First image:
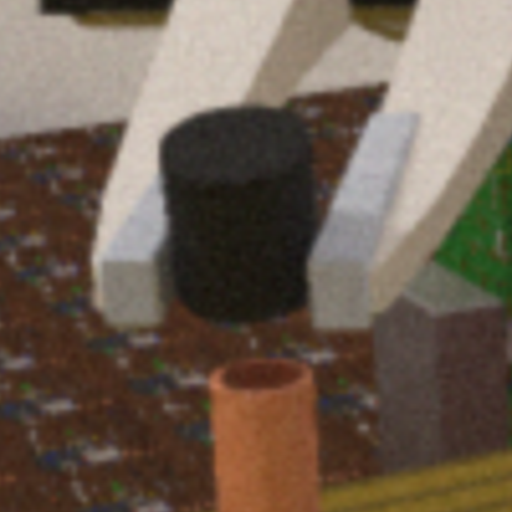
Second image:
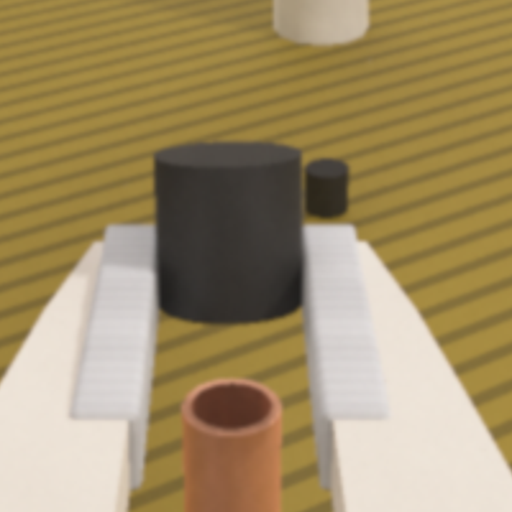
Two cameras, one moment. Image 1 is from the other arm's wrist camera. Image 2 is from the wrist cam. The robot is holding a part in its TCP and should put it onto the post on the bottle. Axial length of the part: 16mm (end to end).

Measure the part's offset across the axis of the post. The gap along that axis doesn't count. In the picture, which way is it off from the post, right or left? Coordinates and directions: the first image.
left

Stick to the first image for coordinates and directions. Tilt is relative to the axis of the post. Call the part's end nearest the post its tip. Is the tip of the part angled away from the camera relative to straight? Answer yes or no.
yes

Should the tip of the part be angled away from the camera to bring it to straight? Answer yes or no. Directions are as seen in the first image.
no

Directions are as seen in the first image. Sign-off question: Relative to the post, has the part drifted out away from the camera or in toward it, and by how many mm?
In toward the camera, 2.8 mm

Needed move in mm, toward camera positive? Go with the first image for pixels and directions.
-2.8 mm

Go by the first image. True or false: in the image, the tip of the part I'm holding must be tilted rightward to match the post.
False

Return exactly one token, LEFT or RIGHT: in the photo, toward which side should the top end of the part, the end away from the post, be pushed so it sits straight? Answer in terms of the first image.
RIGHT

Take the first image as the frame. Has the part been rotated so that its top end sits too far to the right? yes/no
no
